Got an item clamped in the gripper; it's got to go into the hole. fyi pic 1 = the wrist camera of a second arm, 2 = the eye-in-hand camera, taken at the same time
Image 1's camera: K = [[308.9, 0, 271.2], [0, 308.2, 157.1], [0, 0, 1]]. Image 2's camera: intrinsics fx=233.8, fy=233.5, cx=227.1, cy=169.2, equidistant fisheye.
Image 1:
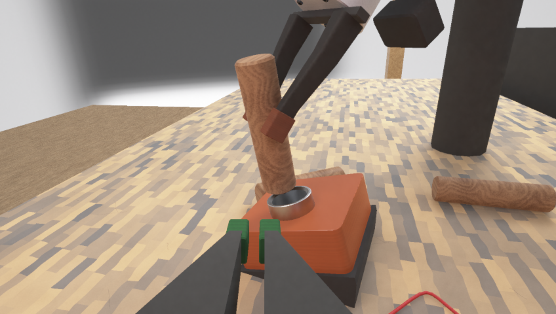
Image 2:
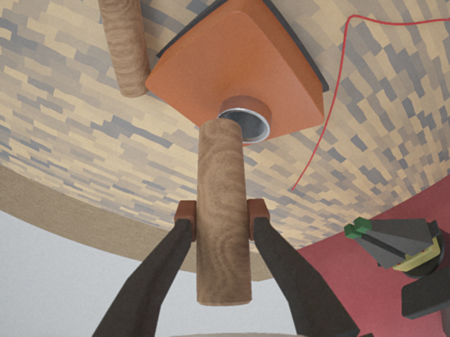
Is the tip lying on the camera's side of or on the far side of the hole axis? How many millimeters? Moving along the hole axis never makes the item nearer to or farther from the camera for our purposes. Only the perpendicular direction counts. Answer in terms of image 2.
Far side, 2.0 mm
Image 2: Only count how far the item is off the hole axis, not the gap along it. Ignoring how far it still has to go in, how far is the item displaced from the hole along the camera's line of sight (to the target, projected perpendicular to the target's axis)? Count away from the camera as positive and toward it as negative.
+2.0 mm
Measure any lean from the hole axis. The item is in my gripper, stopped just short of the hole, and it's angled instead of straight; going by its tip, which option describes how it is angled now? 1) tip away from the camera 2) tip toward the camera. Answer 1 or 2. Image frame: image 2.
1
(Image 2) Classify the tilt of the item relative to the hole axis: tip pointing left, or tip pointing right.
Left
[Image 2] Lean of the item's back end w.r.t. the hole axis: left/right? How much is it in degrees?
Right, 13°
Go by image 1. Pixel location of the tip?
(280, 186)
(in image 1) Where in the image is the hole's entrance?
(288, 195)
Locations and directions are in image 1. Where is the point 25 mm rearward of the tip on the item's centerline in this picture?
(274, 160)
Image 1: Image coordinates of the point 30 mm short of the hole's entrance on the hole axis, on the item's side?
(278, 161)
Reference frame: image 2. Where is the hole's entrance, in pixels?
(242, 127)
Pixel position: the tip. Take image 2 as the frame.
(220, 129)
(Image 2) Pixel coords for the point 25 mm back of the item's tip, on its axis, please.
(220, 162)
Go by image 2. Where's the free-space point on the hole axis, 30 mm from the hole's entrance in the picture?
(234, 166)
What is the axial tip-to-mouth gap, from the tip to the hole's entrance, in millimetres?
4.7 mm
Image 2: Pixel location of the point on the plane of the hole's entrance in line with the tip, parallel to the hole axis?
(221, 124)
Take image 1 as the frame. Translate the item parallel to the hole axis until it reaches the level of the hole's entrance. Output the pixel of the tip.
(281, 191)
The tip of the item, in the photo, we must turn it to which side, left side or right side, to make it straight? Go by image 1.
right
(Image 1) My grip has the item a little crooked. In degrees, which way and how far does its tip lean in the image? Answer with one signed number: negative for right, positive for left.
5°
